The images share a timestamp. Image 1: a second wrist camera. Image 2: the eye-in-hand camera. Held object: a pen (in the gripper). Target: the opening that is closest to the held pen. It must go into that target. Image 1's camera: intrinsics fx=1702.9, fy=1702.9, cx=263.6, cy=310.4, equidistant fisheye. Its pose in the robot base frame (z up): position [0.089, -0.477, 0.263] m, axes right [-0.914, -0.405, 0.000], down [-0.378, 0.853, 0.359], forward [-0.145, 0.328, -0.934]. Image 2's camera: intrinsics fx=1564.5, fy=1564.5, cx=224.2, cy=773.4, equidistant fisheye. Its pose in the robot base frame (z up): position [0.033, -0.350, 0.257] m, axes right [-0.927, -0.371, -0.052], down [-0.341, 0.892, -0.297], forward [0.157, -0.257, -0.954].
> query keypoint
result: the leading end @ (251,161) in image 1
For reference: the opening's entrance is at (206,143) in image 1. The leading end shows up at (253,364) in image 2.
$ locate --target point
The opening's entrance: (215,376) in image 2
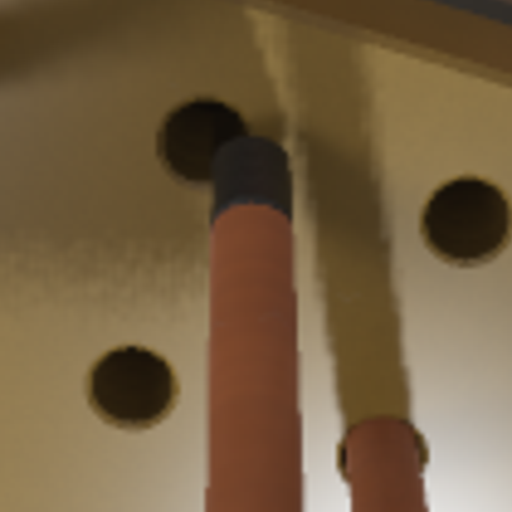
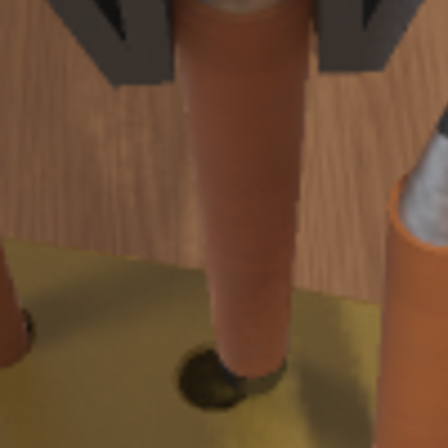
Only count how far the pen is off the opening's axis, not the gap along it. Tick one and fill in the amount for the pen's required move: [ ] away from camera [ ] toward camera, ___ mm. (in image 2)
Away from camera, 1.0 mm
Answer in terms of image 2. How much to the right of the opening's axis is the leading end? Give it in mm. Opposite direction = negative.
4.4
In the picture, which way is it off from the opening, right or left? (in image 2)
right
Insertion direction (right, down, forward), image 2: [0.05, 0.30, 0.95]
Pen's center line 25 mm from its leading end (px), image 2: (251,313)
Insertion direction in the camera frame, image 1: [0.00, -0.36, 0.93]
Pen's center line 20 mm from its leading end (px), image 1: (252,300)
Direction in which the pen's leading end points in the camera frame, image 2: [0.02, -0.06, 1.00]
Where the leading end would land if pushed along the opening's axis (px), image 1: (251,151)
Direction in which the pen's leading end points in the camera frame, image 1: [-0.01, -0.66, 0.75]
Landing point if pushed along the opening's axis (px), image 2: (254,380)
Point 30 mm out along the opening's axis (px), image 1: (193,243)
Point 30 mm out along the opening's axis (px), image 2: (198,218)
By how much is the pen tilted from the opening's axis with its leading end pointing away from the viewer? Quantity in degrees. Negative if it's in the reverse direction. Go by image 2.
21
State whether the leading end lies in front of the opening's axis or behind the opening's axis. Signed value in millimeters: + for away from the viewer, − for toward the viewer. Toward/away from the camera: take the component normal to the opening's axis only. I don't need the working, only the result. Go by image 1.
0.5
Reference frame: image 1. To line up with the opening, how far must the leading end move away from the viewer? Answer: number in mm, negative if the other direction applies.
-0.5
